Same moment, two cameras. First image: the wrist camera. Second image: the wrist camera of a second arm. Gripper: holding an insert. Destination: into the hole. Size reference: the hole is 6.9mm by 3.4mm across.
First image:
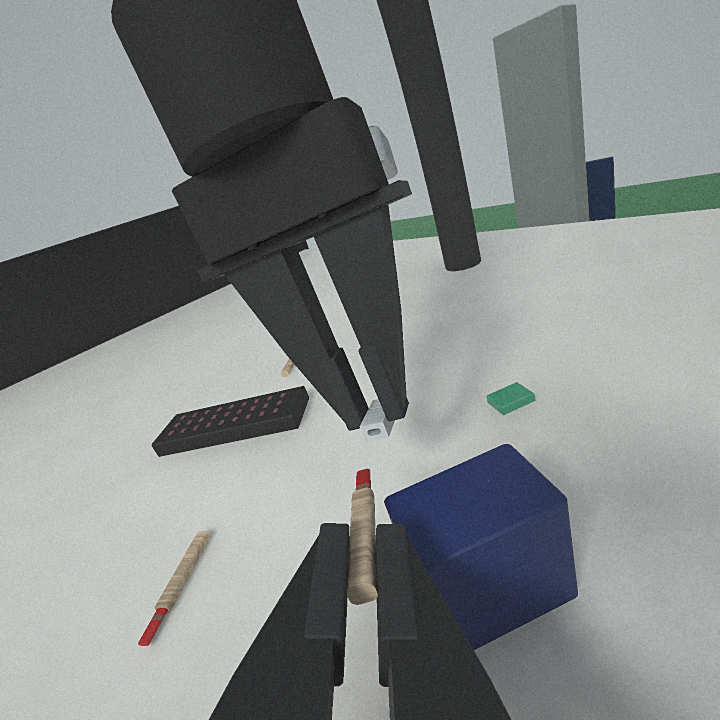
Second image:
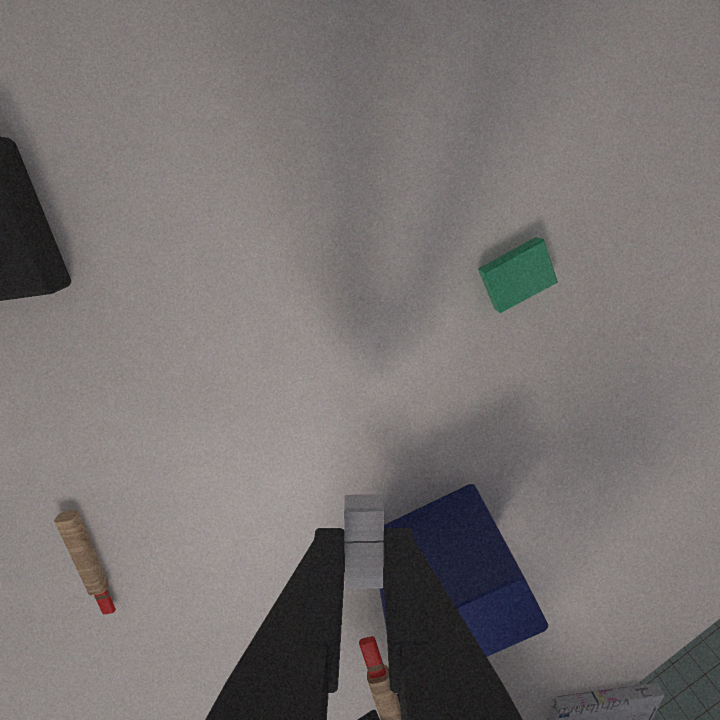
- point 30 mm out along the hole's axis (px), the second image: [363, 650]
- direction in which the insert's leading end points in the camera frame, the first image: [0.00, -0.28, 0.96]

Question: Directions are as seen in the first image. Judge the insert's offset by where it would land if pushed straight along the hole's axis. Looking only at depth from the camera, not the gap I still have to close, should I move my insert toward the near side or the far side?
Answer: Toward the near side.

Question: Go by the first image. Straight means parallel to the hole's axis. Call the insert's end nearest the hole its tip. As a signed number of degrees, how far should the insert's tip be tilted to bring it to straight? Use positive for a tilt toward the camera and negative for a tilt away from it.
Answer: +9°

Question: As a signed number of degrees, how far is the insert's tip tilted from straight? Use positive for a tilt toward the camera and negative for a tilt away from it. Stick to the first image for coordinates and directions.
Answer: -9°
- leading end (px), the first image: [363, 472]
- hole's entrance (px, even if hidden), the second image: [363, 578]
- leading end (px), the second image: [366, 640]

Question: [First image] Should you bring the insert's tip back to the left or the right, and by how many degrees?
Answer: The right, 11°

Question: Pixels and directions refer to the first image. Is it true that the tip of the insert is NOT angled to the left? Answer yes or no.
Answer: no
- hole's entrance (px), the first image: [374, 432]
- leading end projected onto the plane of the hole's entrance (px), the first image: [378, 435]

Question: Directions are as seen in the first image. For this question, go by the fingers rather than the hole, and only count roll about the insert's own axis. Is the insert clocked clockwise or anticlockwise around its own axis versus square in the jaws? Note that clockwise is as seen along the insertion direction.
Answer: anticlockwise
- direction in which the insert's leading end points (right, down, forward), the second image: [-0.25, -0.93, -0.26]
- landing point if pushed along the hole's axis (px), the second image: [366, 572]
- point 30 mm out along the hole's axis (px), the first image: [358, 470]
